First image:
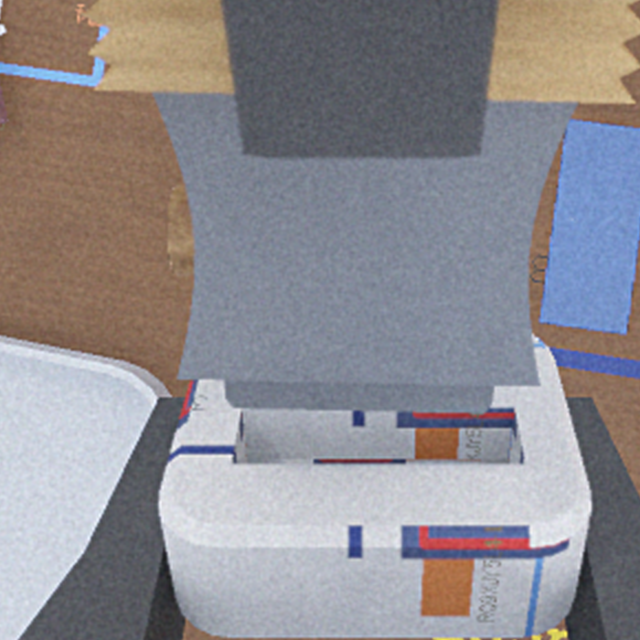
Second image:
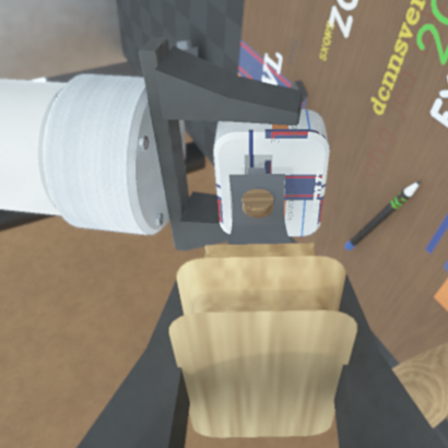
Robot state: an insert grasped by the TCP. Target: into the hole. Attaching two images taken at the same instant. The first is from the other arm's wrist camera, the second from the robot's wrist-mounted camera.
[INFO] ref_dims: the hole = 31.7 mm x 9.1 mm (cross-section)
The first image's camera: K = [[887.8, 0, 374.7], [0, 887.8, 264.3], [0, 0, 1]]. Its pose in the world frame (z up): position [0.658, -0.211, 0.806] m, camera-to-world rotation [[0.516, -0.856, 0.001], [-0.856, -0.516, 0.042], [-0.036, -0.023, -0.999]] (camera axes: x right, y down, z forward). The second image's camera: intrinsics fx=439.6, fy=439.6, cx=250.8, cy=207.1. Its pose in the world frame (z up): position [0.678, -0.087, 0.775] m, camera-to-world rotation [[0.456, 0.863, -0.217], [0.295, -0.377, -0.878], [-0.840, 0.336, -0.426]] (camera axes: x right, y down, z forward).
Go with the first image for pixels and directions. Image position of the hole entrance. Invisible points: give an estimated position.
(378, 434)
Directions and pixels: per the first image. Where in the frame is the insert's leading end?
(359, 395)
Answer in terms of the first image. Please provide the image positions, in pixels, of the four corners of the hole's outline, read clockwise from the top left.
(241, 407), (514, 407), (526, 464), (230, 464)
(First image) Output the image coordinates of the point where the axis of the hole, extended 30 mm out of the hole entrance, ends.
(378, 196)
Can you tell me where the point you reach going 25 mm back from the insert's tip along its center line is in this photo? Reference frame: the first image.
(363, 185)
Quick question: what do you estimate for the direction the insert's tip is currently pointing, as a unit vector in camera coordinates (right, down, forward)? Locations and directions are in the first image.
[-0.03, 0.86, 0.51]
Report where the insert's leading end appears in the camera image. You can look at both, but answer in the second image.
(256, 199)
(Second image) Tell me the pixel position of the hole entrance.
(258, 192)
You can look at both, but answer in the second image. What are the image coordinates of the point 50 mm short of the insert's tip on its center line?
(261, 333)
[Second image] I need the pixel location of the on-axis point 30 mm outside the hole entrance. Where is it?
(258, 257)
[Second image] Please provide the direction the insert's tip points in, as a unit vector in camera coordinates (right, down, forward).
[-0.01, -0.67, 0.74]
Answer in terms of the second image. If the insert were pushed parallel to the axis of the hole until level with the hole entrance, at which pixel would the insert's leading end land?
(256, 188)
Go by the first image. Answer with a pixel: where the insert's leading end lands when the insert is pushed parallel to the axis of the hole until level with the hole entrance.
(359, 438)
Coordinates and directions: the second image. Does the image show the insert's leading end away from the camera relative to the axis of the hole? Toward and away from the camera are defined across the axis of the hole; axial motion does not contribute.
no
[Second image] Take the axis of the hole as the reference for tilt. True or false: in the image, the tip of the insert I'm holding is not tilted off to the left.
False
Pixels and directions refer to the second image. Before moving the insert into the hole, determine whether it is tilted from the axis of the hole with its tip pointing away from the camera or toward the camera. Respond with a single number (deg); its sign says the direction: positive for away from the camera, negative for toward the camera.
-1
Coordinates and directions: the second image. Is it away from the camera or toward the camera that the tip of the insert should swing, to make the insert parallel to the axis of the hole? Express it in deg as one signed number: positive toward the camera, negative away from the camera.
-1
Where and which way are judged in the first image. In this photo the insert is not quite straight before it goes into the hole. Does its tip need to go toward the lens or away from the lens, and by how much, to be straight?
Away from the lens, 2°
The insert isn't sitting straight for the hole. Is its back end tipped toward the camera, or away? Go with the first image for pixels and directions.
Away
